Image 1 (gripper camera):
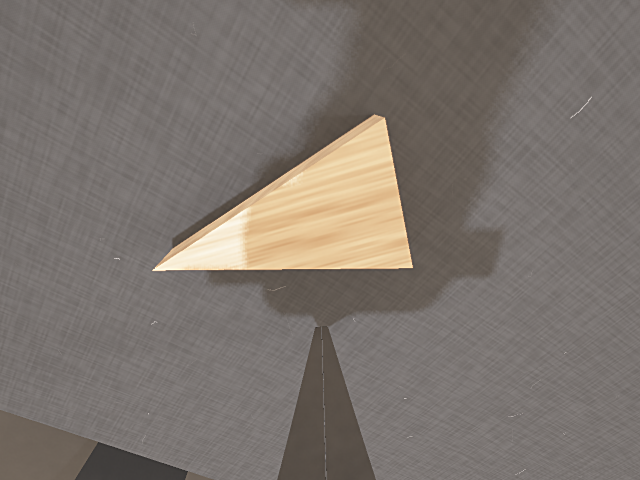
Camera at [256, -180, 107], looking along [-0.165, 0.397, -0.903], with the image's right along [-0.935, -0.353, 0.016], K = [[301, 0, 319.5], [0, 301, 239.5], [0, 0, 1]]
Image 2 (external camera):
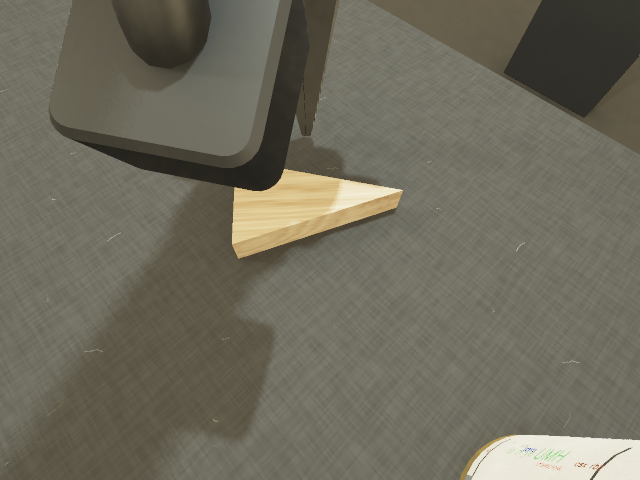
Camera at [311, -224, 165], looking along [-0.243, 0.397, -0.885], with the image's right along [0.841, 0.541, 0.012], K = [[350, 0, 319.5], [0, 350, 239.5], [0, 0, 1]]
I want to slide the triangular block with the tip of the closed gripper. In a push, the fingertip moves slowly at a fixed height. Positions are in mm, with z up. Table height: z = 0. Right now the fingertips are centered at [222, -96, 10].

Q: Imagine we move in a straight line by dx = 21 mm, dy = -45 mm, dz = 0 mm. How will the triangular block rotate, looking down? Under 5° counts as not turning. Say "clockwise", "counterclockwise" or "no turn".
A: no turn

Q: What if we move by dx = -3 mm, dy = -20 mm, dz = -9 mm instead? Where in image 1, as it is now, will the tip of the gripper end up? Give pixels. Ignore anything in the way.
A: [345, 288]

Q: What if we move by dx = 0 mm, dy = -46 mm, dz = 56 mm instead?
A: [410, 371]

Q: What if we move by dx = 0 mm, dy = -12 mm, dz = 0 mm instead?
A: [332, 314]
